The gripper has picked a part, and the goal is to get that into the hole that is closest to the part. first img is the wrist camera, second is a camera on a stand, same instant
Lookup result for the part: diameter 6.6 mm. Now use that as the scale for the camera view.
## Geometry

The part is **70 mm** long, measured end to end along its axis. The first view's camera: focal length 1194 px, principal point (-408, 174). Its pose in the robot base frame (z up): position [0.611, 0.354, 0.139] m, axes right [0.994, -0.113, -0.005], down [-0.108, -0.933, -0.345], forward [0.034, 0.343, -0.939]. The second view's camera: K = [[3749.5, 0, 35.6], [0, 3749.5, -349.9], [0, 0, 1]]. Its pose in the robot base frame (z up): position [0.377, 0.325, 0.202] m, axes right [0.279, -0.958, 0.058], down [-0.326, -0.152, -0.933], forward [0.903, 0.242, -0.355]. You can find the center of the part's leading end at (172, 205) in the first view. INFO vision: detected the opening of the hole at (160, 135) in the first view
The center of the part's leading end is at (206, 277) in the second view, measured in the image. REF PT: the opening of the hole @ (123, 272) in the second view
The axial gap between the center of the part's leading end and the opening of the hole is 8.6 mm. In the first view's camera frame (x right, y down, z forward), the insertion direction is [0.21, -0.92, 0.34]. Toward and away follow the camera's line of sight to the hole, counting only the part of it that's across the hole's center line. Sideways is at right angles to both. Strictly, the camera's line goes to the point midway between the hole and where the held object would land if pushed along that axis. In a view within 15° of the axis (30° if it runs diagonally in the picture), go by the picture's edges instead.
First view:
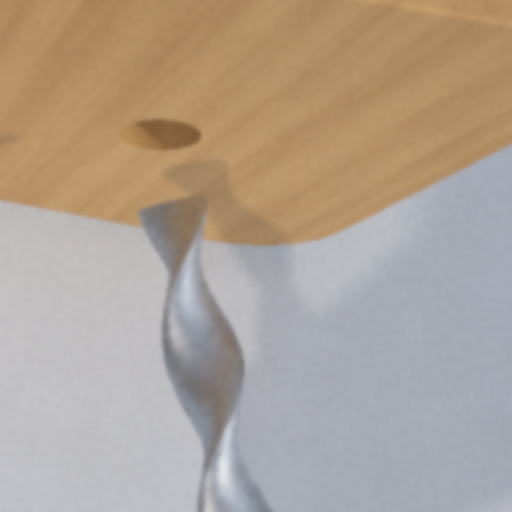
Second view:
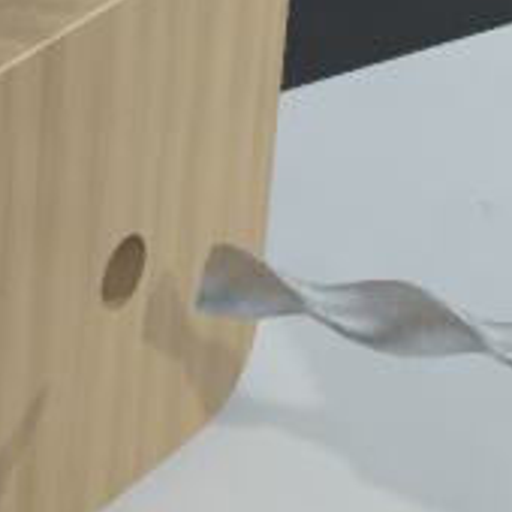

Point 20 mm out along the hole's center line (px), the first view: (150, 323)
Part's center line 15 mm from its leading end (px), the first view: (202, 356)
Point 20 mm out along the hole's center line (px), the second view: (309, 346)
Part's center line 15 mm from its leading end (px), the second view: (363, 310)
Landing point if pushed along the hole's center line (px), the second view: (128, 246)
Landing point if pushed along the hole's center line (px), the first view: (175, 126)

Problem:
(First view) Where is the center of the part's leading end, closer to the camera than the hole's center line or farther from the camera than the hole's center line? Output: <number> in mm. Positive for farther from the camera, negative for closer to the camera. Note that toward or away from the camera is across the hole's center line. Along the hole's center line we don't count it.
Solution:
-2.2

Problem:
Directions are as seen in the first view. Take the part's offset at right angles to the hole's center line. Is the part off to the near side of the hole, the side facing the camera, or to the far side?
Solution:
near

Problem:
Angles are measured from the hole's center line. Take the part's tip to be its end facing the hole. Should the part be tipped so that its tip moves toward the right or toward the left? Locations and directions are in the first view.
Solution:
Its tip should move toward the right.

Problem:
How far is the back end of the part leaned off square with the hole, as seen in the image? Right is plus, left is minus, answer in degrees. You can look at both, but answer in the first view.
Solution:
12°

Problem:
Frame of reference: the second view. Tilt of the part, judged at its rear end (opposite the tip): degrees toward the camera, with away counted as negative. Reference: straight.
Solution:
-8°

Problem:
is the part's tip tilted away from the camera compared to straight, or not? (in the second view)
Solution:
no

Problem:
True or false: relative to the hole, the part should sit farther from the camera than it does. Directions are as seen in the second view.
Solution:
True

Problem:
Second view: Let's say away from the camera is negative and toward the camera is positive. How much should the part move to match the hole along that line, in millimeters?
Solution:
-1.1 mm
